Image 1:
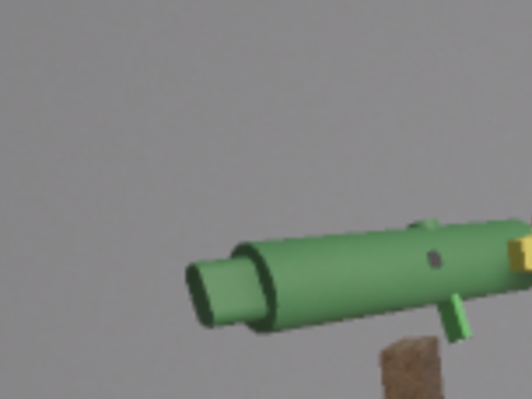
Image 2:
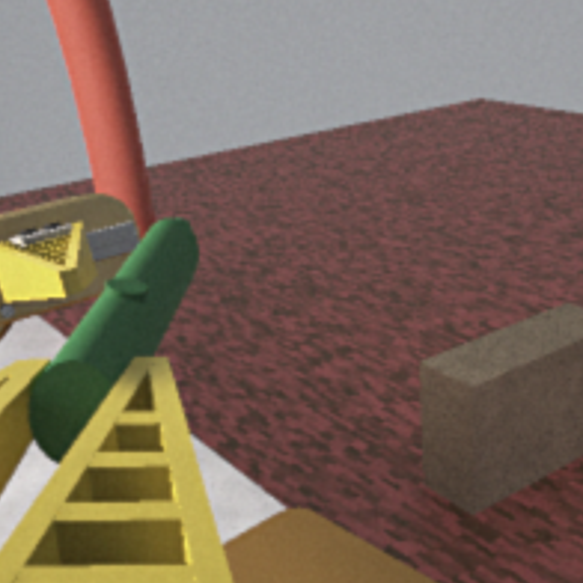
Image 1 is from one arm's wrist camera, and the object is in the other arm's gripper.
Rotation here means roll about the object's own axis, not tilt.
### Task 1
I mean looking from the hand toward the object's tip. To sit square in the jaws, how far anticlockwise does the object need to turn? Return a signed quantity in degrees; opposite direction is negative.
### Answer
+13

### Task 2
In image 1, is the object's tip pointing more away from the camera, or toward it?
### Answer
Toward

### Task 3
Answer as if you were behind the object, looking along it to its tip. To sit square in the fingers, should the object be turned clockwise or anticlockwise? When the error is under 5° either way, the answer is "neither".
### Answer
Anticlockwise

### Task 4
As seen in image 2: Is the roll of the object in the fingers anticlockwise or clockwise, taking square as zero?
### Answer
Clockwise
